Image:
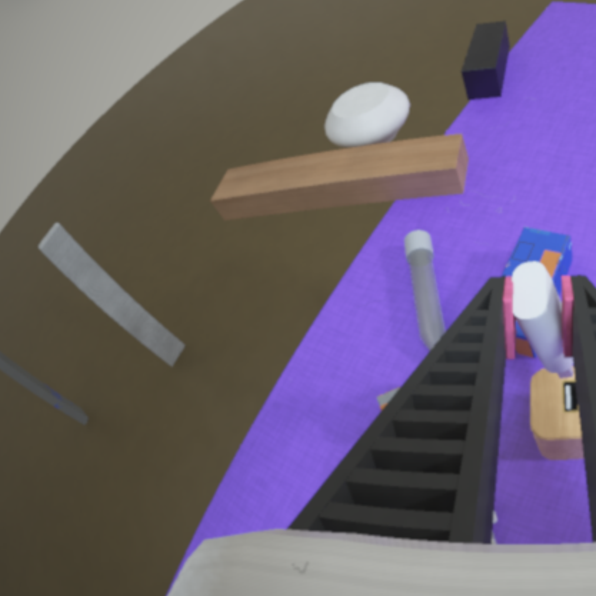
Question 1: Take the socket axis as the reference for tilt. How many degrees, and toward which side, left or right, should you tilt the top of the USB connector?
8.8 degrees, right
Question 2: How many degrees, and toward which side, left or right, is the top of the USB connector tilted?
8.8 degrees, left
